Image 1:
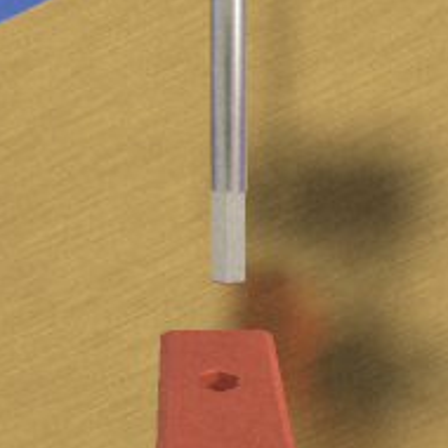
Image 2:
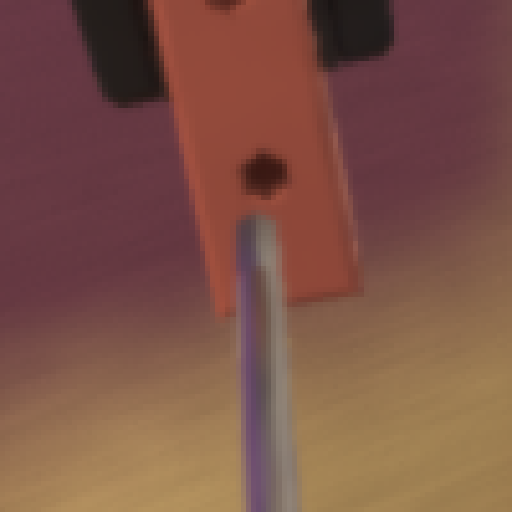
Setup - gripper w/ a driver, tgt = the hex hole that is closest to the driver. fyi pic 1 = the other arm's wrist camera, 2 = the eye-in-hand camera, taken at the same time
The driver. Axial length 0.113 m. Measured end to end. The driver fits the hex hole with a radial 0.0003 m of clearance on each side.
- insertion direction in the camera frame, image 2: [0.05, -0.15, 0.99]
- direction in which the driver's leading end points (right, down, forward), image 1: [0.00, 1.00, -0.07]
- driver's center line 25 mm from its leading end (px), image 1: x=228, y=56
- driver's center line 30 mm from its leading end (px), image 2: x=266, y=425
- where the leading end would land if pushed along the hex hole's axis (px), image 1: x=227, y=371
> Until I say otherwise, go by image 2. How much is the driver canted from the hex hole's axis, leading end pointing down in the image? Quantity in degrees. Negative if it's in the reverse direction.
-13
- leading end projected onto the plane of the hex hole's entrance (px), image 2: x=257, y=199
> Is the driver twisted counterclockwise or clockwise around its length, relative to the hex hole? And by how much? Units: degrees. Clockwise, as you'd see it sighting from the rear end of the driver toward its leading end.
Hard to tell from this view: somewhere between 26° clockwise and 2° counterclockwise. A closer look or another angle would help.
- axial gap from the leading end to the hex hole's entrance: 10.6 mm
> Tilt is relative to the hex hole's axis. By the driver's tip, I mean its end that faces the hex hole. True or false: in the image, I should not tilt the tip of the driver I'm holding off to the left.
True
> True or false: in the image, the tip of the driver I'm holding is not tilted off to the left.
False
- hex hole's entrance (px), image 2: x=265, y=177
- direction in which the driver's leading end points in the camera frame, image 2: [0.00, -0.37, 0.93]
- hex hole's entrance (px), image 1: x=218, y=379
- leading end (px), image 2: x=255, y=230
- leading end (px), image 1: x=228, y=281
